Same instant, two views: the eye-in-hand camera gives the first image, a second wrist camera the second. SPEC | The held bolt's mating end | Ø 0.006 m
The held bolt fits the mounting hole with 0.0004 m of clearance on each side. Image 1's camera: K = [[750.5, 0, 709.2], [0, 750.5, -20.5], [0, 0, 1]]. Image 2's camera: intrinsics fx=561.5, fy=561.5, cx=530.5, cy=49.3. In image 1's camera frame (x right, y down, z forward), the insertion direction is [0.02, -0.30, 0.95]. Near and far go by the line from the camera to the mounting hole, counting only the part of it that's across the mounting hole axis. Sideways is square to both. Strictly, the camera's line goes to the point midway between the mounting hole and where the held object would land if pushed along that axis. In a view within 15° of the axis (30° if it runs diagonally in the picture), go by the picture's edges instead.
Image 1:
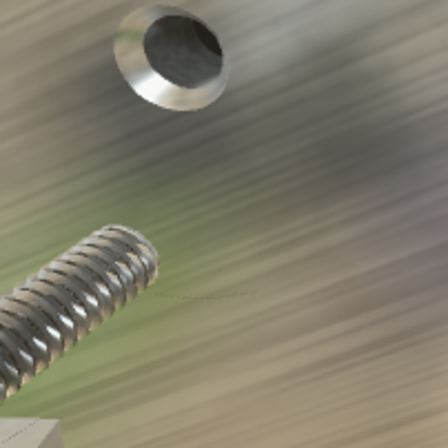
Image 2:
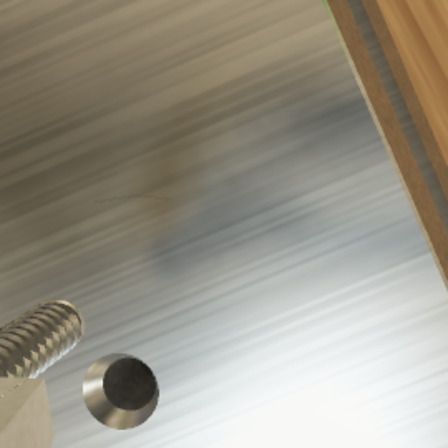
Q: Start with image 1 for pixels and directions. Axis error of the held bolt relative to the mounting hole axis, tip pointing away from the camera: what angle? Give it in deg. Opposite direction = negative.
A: -6
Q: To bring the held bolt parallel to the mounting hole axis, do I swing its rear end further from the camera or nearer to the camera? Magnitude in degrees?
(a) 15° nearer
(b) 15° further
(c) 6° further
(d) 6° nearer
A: d
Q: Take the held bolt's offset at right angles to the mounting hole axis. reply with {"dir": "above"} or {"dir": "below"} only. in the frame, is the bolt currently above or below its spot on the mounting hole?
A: {"dir": "below"}
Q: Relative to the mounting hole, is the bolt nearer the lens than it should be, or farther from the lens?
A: Farther
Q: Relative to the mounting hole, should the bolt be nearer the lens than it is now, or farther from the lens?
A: Nearer
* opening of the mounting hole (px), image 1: (171, 58)
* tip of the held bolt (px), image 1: (128, 255)
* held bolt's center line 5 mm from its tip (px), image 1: (67, 299)
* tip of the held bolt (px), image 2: (57, 325)
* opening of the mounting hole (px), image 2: (120, 391)
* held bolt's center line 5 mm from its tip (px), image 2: (19, 351)
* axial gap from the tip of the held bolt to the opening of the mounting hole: 9 mm
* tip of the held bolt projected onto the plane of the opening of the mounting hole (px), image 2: (119, 288)
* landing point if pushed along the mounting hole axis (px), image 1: (202, 192)
